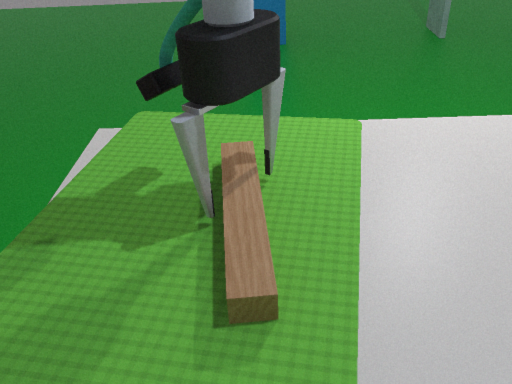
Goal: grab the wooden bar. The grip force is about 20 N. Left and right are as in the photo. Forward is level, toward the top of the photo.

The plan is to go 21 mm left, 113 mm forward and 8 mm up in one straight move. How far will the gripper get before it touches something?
All the way
